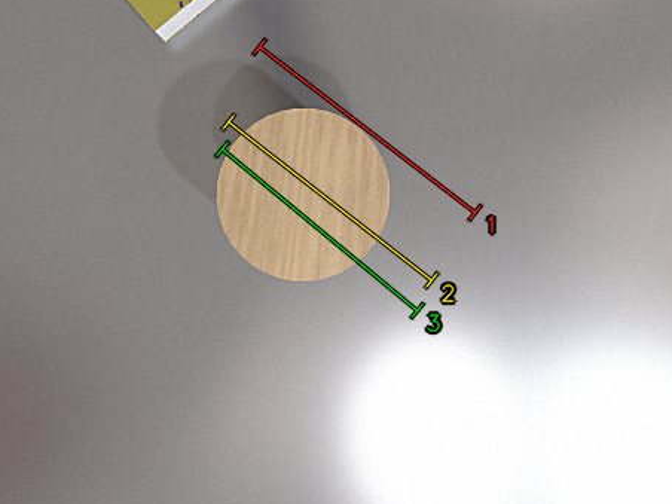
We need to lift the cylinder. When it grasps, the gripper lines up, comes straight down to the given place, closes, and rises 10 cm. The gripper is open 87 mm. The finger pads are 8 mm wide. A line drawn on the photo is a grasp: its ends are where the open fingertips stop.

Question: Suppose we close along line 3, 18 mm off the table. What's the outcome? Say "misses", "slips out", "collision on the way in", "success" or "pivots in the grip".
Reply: success
